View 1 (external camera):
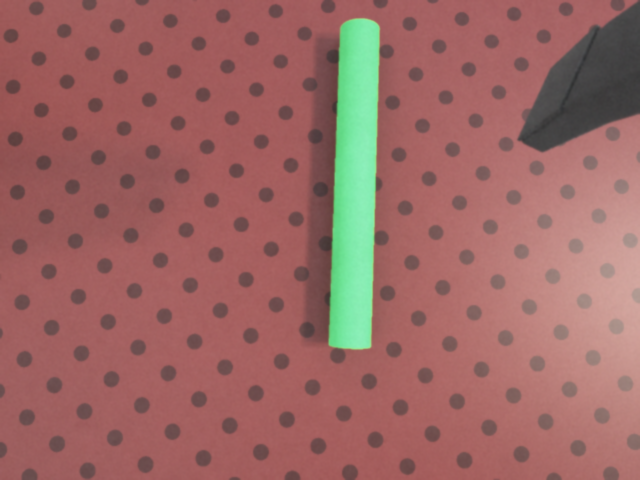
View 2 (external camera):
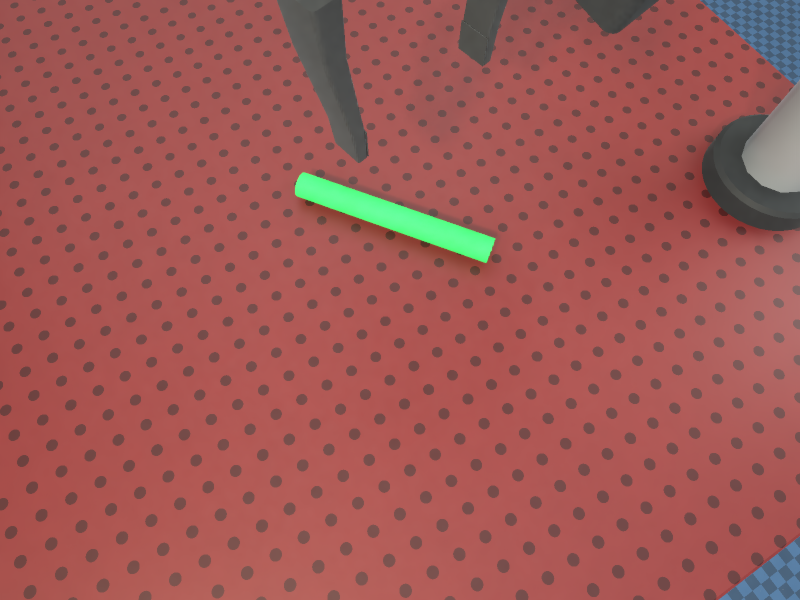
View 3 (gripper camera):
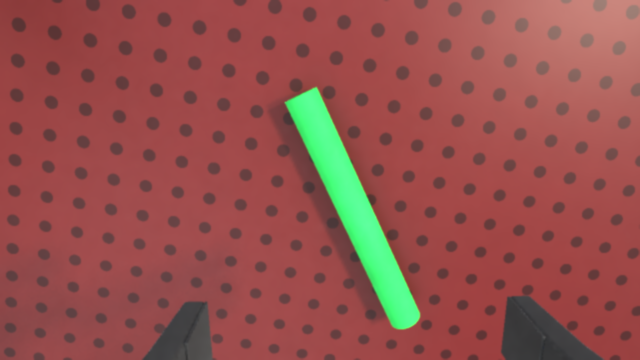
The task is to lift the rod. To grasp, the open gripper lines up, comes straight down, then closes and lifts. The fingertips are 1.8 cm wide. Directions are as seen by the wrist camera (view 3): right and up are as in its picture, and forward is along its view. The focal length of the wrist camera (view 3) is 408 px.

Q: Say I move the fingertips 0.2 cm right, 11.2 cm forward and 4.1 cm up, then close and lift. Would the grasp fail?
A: No.

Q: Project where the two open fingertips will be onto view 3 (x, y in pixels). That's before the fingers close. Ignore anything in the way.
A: (268, 182) and (417, 180)

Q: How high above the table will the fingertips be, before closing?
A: 0.4 cm

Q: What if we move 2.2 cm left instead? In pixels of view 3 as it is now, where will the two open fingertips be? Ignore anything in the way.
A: (131, 330) and (425, 324)

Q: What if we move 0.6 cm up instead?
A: (210, 309) and (503, 304)

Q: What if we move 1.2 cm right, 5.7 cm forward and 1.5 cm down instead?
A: (275, 315) and (472, 312)

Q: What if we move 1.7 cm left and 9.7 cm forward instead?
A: (228, 261) and (388, 258)
